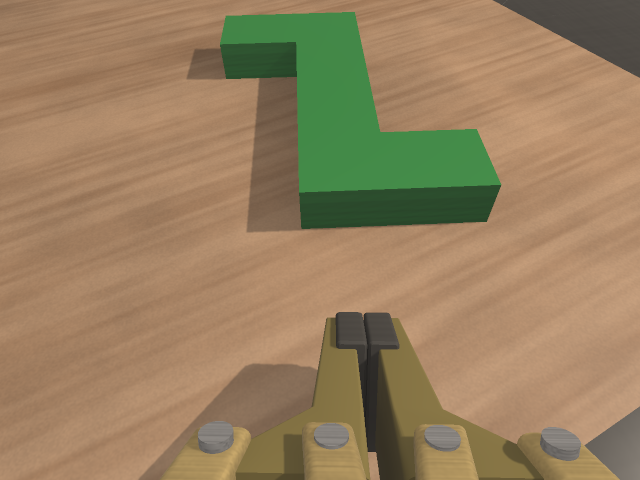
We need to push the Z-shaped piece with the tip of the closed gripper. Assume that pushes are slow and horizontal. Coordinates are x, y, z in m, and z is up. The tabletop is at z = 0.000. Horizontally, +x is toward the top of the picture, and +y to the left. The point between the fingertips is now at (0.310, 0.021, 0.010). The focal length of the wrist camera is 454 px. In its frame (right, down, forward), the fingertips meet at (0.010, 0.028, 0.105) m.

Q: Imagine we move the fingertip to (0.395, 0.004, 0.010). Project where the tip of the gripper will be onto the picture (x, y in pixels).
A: (394, 136)

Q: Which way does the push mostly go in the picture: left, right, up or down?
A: up

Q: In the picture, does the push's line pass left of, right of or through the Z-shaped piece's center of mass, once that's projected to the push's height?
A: Right of it

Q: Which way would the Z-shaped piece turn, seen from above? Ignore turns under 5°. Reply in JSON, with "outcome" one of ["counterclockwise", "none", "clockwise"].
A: {"outcome": "counterclockwise"}
